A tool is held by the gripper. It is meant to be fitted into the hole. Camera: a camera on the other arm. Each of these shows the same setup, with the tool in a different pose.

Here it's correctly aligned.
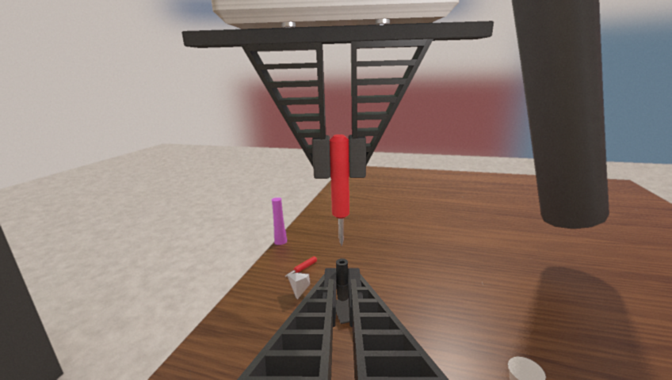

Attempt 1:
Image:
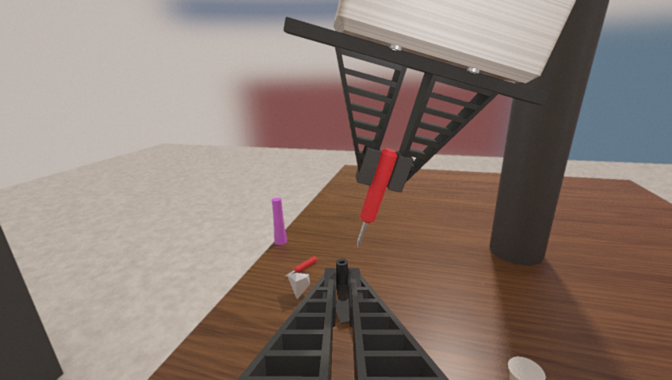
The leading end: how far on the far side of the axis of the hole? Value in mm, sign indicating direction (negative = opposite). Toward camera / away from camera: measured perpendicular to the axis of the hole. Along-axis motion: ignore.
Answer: 12.7
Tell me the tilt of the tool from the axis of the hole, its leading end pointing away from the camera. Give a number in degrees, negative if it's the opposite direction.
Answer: 1
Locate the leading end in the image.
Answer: x=357, y=246
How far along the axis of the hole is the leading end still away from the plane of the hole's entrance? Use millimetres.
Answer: 1.8 mm

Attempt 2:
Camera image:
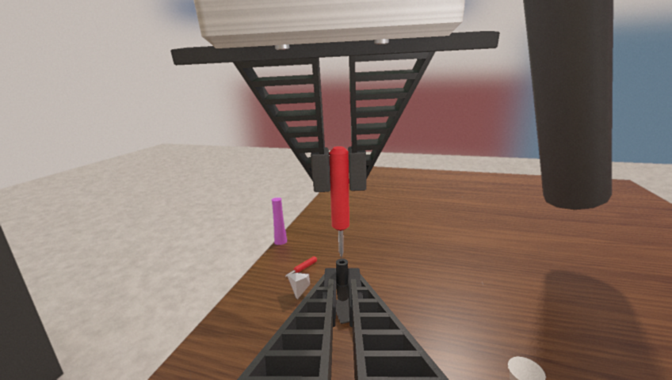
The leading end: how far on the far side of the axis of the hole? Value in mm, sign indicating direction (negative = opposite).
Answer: -3.7
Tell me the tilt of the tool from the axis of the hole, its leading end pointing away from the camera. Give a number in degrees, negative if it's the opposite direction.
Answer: 0
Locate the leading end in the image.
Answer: x=341, y=257
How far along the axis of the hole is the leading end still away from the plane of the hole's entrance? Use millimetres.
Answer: 5.0 mm

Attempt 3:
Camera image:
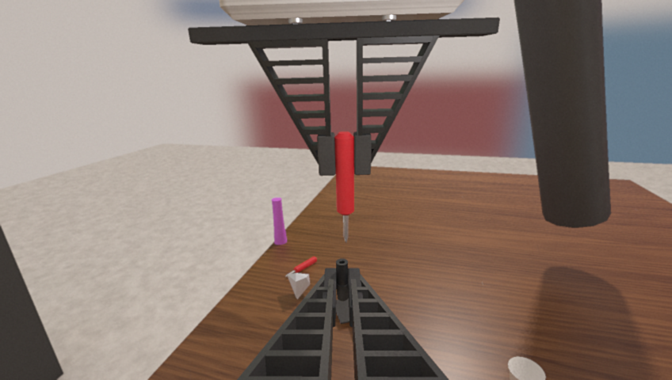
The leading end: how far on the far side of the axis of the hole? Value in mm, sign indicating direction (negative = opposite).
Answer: 1.3
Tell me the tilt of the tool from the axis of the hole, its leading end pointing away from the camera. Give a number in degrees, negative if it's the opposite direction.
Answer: 1
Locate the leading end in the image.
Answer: x=346, y=242
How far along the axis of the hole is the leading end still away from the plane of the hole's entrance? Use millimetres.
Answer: 11.2 mm

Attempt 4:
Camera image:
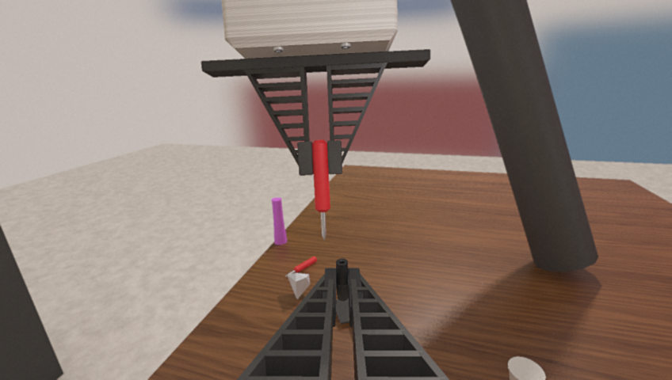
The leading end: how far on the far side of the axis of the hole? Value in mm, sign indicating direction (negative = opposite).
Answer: 20.0
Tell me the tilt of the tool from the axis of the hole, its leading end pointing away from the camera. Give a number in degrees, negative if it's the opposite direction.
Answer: -14
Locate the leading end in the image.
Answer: x=324, y=240
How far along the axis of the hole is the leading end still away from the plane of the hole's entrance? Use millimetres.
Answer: 2.4 mm

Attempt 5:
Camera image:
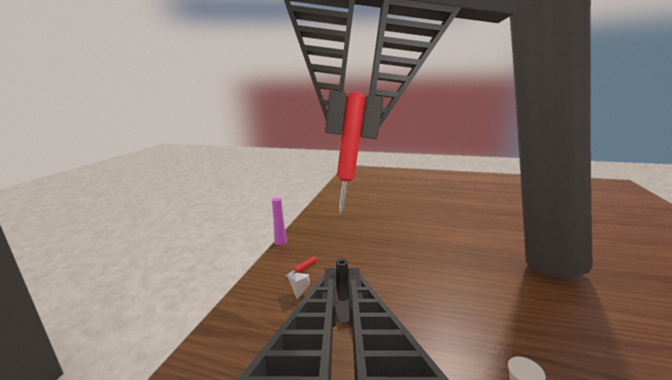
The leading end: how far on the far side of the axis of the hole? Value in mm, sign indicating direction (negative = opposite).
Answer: -1.4
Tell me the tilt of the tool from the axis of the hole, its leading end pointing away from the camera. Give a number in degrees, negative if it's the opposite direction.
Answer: -9
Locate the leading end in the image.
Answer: x=340, y=214
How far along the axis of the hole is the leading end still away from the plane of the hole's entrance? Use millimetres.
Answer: 29.9 mm

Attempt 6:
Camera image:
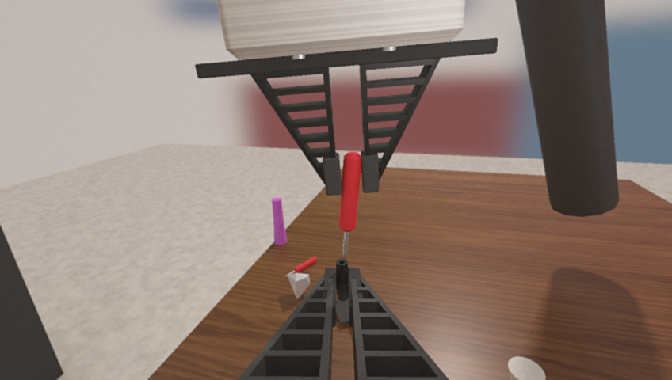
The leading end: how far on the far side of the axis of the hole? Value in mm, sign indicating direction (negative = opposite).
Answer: 2.6
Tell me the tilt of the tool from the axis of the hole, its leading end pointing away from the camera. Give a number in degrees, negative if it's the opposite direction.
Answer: 0
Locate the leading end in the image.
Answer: x=344, y=257
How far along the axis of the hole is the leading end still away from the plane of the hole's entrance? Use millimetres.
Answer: 1.0 mm

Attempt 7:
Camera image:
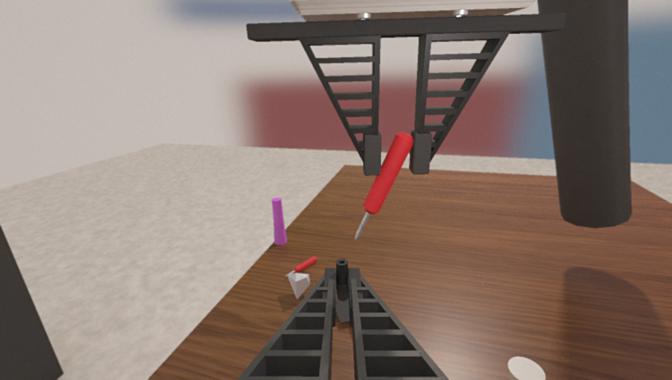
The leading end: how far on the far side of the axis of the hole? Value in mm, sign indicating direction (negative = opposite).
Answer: -3.3
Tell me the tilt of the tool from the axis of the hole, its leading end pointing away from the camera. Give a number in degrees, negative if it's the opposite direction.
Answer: -3
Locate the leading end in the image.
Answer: x=355, y=240
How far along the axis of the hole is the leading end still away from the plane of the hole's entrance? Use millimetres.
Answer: 15.3 mm
